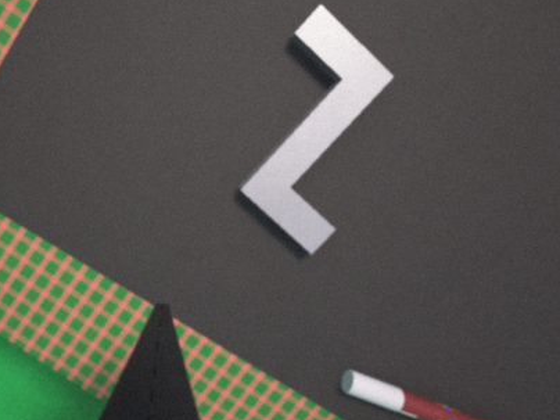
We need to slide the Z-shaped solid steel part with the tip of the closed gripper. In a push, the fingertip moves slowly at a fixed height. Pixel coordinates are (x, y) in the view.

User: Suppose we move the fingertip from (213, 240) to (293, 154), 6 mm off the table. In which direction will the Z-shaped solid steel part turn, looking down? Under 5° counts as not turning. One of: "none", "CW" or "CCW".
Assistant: none
